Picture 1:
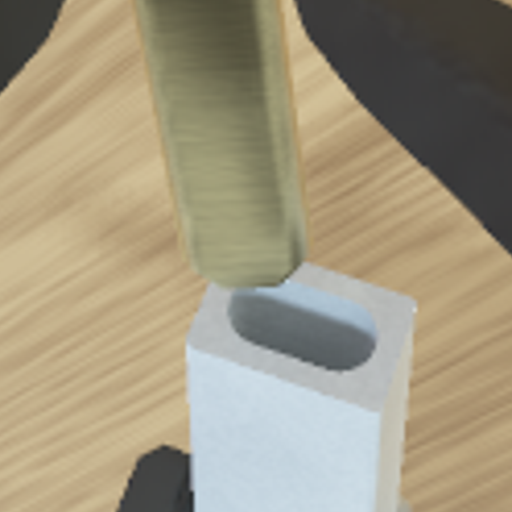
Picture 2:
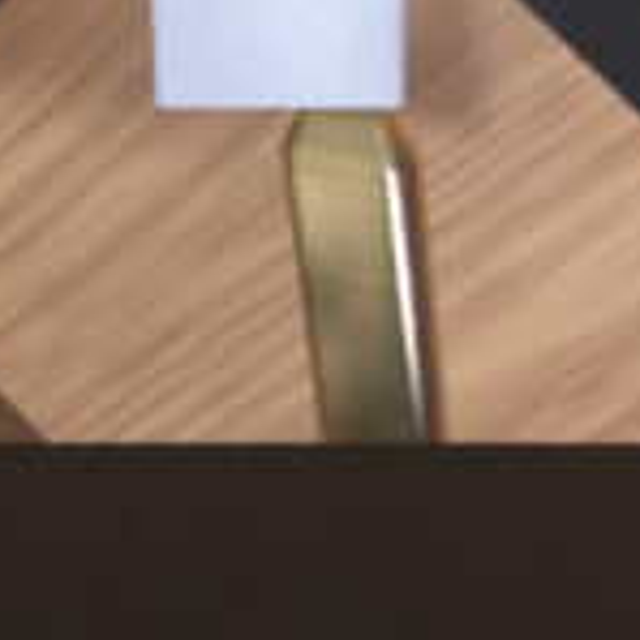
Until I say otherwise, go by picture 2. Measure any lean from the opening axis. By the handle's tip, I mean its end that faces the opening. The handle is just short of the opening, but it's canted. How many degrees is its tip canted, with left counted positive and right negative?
+6°
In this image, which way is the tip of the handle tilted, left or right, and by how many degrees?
Left, 6 degrees
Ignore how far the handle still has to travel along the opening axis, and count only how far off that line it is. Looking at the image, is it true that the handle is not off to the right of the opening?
No
